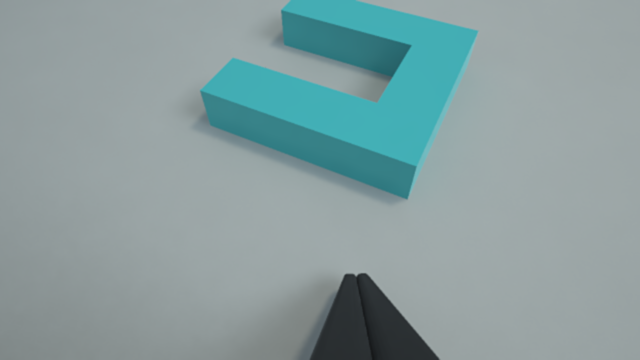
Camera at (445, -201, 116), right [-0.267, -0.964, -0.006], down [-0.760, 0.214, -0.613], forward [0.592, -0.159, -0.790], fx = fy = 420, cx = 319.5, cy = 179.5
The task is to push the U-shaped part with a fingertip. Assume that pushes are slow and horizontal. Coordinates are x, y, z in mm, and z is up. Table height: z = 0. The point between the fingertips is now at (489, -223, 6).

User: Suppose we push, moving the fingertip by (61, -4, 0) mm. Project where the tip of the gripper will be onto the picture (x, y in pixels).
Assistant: (312, 130)

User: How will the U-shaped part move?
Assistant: It slides, and turns clockwise by about 10° (seen from above).
